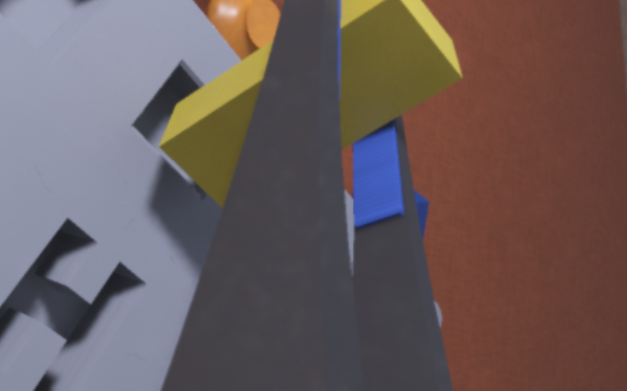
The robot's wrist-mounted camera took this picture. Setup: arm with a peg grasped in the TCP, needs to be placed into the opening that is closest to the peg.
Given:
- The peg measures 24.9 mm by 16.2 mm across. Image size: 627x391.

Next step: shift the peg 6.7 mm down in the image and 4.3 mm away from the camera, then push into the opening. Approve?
No. That move goes the wrong way. Tilt the peg's tail end 32 degrees down in the image and 11 degrees towards the camera, pivoting on its tip. Turn it 6 degrees counterclockwise, as seen from its tail end. Move the peg 6.7 mm up in the image and 4.3 mm away from the camera. Then slide it straight in.
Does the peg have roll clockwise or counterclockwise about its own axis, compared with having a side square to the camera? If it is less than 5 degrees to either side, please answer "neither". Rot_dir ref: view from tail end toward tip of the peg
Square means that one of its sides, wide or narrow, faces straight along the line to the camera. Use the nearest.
Counterclockwise
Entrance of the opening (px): (192, 129)
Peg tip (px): (202, 158)
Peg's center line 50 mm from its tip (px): (371, 52)
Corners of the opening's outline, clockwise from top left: (182, 64), (241, 132), (203, 195), (135, 126)
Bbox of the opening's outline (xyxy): [135, 64, 241, 195]
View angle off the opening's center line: 39 degrees
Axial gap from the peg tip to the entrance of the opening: 11.0 mm
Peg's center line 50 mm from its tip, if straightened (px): (369, 180)
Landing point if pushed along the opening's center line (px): (174, 155)
